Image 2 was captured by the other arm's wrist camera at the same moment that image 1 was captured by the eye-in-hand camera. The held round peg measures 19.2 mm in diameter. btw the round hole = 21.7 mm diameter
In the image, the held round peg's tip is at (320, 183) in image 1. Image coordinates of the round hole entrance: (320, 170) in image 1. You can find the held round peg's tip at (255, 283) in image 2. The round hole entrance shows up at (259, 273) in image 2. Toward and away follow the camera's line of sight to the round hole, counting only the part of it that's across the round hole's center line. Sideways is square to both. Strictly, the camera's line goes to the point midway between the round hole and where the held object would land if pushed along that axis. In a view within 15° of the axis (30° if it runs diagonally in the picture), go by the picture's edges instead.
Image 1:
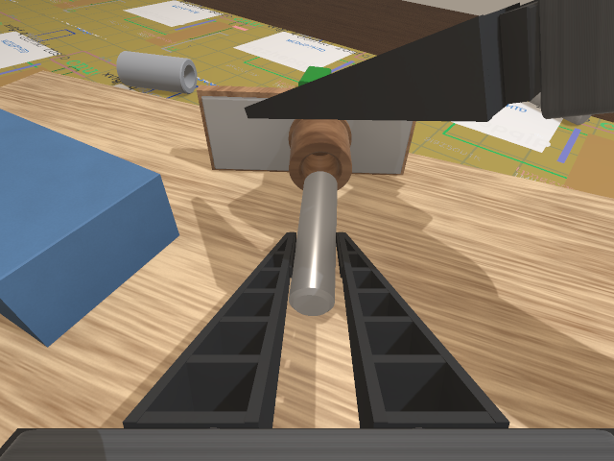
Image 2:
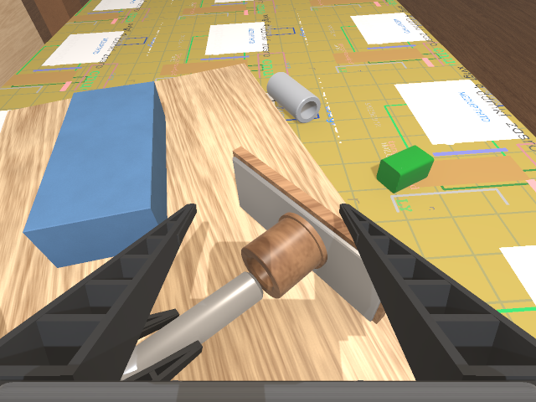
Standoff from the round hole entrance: 4.1 mm
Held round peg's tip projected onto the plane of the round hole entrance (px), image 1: (320, 178)
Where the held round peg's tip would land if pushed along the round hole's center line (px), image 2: (260, 279)
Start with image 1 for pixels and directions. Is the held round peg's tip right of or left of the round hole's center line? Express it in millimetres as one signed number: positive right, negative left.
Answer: 0.1
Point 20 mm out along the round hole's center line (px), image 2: (232, 294)
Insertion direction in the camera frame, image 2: [0.75, -0.50, 0.42]
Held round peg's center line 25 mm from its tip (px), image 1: (318, 211)
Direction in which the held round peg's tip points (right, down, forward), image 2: [0.79, -0.48, 0.39]
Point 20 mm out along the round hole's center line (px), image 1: (320, 191)
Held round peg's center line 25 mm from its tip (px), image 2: (220, 308)
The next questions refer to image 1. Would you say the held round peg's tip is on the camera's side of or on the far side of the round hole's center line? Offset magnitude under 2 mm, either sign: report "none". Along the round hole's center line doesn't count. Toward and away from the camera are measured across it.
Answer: Far side
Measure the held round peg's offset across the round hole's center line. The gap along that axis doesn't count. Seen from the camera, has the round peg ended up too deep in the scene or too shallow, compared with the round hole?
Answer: Too deep
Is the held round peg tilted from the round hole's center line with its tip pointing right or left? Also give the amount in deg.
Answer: 3 deg right
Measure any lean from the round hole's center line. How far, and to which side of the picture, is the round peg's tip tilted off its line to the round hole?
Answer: 3° to the right
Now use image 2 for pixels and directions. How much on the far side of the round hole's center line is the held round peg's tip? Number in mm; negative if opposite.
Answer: 5.3
